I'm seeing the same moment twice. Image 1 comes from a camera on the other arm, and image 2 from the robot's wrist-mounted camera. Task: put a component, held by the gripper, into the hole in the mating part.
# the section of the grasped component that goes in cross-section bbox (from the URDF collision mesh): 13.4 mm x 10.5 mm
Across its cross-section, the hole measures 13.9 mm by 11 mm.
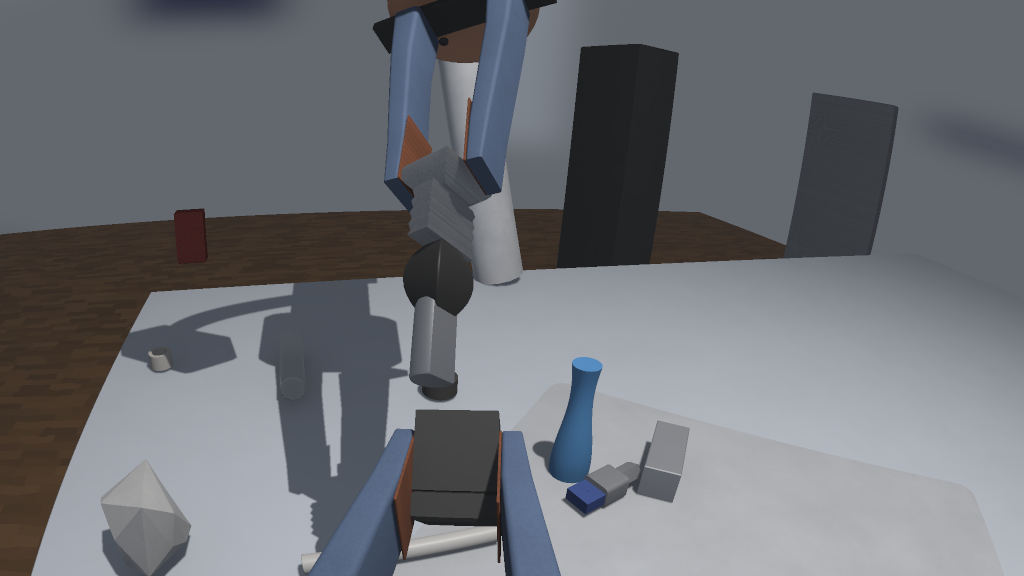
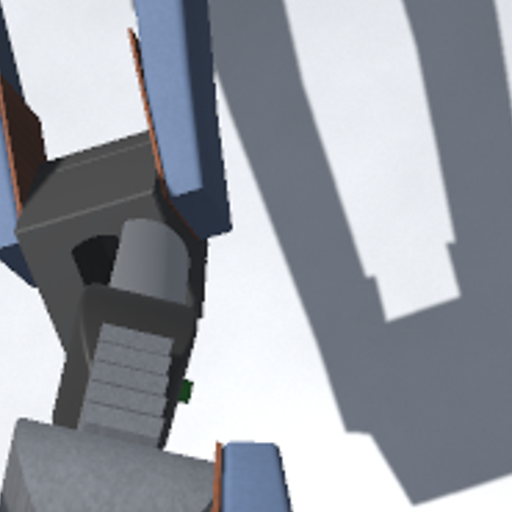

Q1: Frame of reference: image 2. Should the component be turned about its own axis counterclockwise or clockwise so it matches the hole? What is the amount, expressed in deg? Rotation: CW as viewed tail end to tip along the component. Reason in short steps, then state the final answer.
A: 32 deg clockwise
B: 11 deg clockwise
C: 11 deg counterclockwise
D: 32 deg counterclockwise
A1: Across its tip, its midline runs from (109, 251) to (176, 267)
Matched to the hole, that would run from (110, 269) to (175, 250)
So it's rolled about 32° clockwise
=> D
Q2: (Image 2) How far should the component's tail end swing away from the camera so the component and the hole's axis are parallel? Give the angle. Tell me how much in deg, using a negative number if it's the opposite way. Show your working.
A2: If it were straight, the component would be seen about 25° from end-on
It's seen about 25° from end-on
Its tail end leans 25 - 25 = 0°
=> 0
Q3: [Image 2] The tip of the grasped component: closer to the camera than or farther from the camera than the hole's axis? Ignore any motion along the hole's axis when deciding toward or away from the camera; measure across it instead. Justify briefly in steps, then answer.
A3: Image 2: tip at (142, 259), hole at (108, 276)
Image 1: tip at (432, 380), hole at (460, 419)
Let g be the gap along the axis, d the offset away from image 2's camera, and s the offset to the right in image 2
s ≈ 4.5 mm
In image 2 it looks -3.4 mm out along the axis: 0.44 g + 0.9 d - 0.02 s = -3.4
In image 1 it looks 10.9 mm out along the axis: 0.97 g - 0.2 d - 0.14 s = 10.9
Solving: g = 10.1 mm, d = -8.6 mm
=> Closer
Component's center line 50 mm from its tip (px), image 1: (442, 235)
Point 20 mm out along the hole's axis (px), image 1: (463, 355)
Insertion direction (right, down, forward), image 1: [0.00, 0.88, -0.47]
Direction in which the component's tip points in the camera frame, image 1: [0.00, 0.88, -0.47]
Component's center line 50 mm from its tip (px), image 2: (111, 442)
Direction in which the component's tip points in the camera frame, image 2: [0.01, -0.31, 0.95]
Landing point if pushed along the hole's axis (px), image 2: (147, 231)
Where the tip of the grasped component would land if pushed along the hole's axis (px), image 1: (430, 414)
